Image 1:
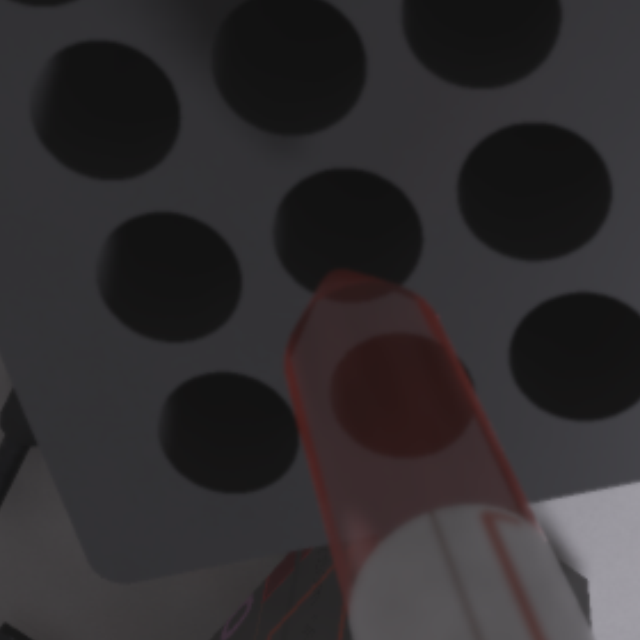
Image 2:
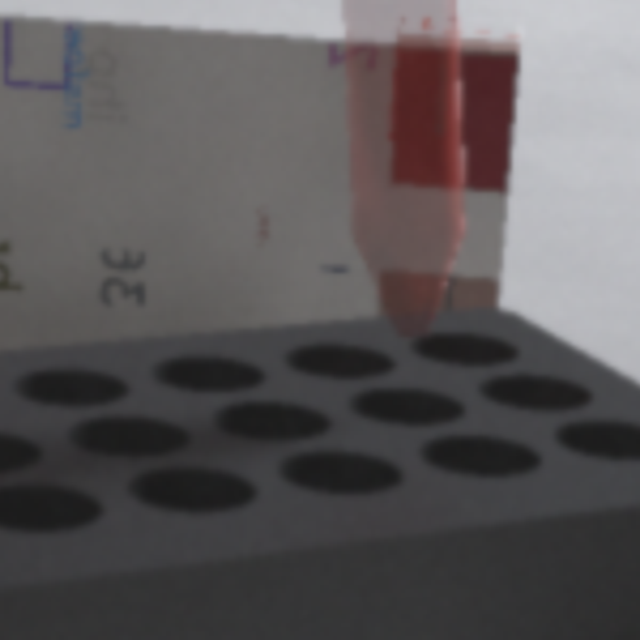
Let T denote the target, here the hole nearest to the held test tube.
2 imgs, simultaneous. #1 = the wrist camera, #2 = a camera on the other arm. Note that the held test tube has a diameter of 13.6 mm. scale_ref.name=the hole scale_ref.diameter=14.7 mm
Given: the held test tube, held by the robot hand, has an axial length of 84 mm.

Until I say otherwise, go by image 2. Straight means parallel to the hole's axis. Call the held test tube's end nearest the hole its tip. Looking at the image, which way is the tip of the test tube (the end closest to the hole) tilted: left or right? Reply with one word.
right
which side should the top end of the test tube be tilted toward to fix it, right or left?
right
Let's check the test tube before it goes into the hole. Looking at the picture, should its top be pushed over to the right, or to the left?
Right
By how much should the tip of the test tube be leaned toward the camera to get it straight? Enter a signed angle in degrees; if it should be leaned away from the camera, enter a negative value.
-14.8°
